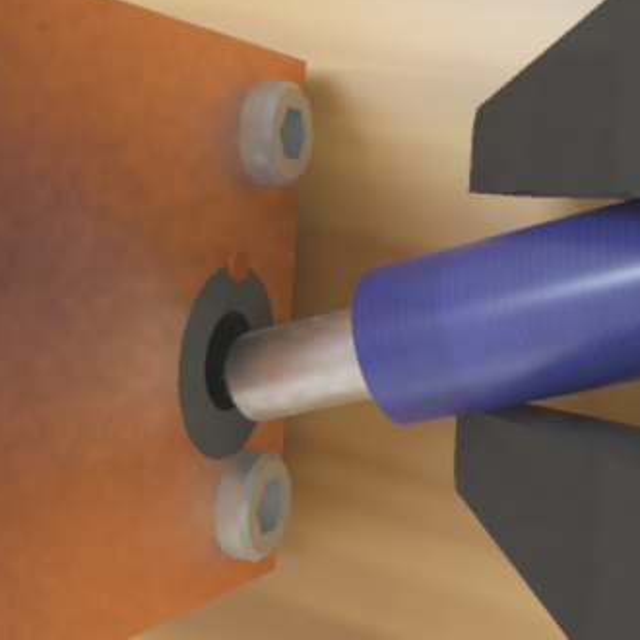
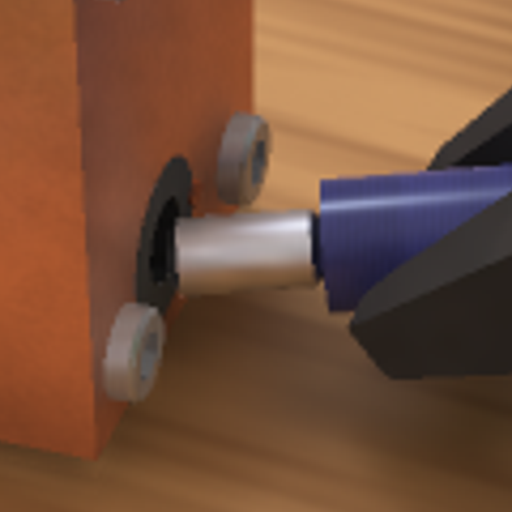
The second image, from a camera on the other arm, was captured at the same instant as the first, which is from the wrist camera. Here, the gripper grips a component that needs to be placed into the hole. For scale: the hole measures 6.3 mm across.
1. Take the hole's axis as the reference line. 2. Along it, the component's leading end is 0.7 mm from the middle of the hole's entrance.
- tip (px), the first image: (242, 379)
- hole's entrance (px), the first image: (229, 360)
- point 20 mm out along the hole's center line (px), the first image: (540, 395)
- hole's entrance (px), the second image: (164, 241)
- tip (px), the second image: (169, 258)
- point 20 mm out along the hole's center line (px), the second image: (438, 292)
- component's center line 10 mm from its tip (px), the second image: (311, 247)
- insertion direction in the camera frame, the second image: [-0.94, -0.19, 0.28]
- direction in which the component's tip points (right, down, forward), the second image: [-0.99, 0.07, 0.12]
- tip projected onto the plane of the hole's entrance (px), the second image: (159, 256)
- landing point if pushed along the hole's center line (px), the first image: (232, 378)

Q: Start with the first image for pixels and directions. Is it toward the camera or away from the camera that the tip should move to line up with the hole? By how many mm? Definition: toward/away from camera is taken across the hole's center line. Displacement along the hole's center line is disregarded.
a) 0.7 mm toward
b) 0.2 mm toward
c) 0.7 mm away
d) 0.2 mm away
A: a

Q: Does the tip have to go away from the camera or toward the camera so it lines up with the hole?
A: toward

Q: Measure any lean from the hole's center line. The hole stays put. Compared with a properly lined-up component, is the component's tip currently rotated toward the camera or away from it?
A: The tip is rotated 8° away from the camera.

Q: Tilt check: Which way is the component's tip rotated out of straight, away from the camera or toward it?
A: The tip is rotated 8° away from the camera.

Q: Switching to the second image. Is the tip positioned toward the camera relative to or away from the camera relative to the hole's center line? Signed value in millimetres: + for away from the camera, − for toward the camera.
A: -0.6

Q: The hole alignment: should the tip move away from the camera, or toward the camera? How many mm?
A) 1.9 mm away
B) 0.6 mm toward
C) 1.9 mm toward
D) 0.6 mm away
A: D
